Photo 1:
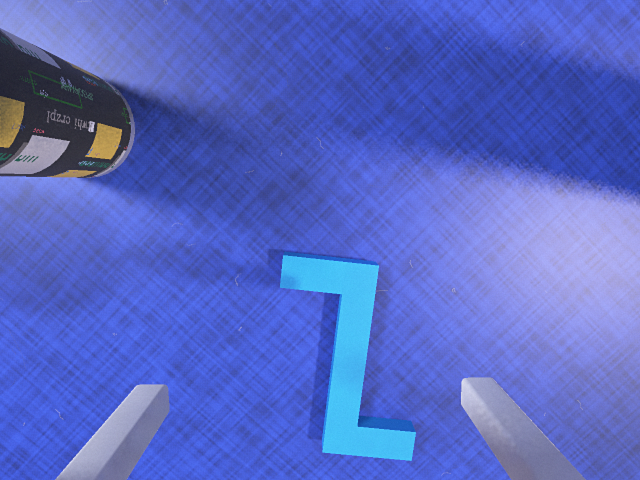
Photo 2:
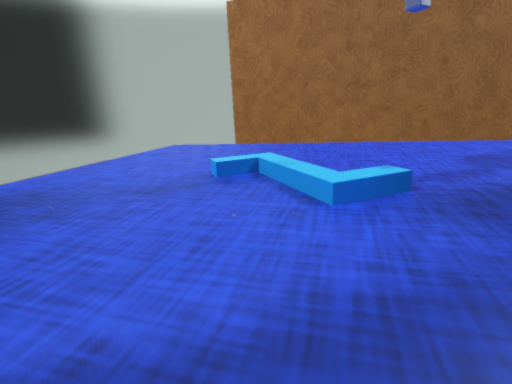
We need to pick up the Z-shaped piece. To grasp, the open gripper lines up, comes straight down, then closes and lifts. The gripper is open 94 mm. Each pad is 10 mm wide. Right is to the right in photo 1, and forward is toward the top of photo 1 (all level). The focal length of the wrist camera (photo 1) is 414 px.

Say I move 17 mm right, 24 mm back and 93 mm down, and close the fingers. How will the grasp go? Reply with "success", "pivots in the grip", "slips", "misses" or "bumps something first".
success

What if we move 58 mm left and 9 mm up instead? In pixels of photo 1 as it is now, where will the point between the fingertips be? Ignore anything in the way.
(122, 410)

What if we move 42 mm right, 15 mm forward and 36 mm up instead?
(494, 411)

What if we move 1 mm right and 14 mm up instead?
(319, 417)

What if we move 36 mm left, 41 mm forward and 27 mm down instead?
(218, 256)
